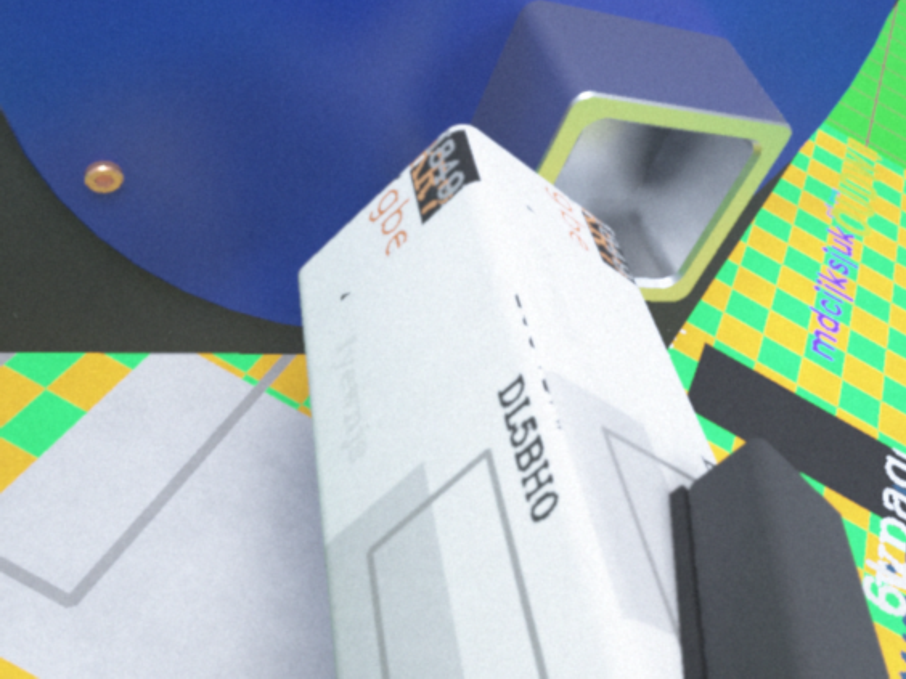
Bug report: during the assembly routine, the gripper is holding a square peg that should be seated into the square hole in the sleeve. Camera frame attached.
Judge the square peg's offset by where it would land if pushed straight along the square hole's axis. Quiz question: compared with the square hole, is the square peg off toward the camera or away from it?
Toward it

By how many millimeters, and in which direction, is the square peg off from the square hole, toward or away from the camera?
22.6 mm toward the camera

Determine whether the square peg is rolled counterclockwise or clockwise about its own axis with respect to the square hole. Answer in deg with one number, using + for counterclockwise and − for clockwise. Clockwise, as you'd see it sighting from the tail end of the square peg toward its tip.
-25

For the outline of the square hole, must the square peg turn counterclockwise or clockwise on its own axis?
Counterclockwise

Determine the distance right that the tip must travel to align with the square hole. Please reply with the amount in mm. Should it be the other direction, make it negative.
26.0

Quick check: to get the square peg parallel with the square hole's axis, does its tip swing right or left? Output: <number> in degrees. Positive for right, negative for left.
-2

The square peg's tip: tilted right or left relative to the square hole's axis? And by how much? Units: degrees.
Right, 2°

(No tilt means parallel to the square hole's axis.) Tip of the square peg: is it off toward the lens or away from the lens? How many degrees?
Away from the lens, 9°

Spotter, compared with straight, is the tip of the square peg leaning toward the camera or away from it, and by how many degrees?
Away from the camera, 9°

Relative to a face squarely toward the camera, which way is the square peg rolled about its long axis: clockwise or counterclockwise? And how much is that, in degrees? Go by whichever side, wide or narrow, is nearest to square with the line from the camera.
Counterclockwise, 34°
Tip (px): (462, 257)
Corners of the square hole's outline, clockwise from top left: (592, 121), (762, 145), (674, 284), (511, 276)
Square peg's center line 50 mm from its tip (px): (548, 569)
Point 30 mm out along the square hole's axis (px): (713, 353)
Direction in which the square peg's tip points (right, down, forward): [-0.29, -0.59, 0.75]

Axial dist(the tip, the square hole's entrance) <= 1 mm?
No
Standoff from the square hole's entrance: 13.7 mm
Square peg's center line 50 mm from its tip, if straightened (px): (586, 592)
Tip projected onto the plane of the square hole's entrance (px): (437, 190)
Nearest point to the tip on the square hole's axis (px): (669, 271)
